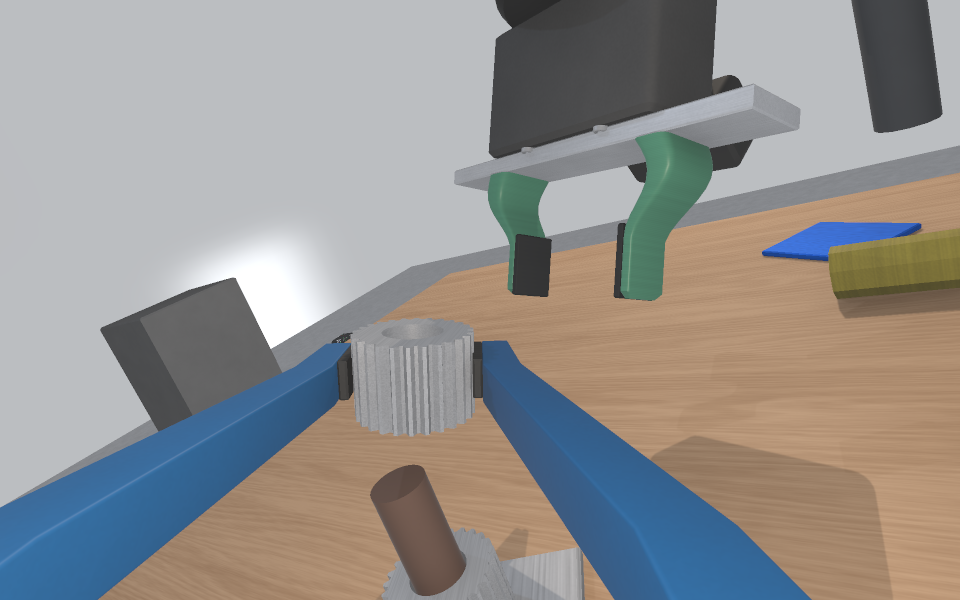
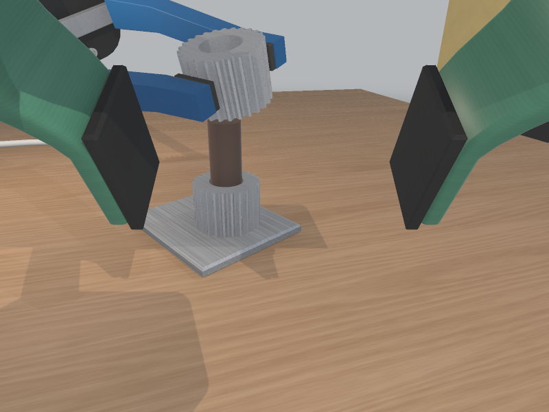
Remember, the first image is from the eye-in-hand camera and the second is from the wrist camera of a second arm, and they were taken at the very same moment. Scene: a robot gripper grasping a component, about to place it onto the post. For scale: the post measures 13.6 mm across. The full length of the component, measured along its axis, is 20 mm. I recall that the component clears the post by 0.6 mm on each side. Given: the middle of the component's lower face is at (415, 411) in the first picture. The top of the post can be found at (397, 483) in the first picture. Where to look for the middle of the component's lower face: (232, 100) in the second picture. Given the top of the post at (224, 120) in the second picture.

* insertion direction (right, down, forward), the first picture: [0.34, 0.91, 0.25]
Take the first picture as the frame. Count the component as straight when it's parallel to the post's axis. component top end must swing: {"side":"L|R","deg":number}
{"side":"L","deg":20}
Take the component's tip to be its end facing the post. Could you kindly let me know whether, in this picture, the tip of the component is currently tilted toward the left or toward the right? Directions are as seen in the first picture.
The tip is tilted toward the left.
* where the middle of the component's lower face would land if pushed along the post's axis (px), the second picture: (233, 128)
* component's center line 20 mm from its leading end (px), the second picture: (221, 44)
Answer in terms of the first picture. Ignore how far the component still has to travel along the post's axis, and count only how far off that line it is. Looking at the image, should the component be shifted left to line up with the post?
Yes
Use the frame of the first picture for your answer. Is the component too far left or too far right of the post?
right
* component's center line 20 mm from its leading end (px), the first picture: (412, 332)
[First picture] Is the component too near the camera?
No
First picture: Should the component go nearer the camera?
Yes
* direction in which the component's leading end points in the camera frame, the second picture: [0.12, 0.72, 0.68]
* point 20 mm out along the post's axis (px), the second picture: (221, 68)
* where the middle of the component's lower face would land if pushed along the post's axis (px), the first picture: (431, 446)
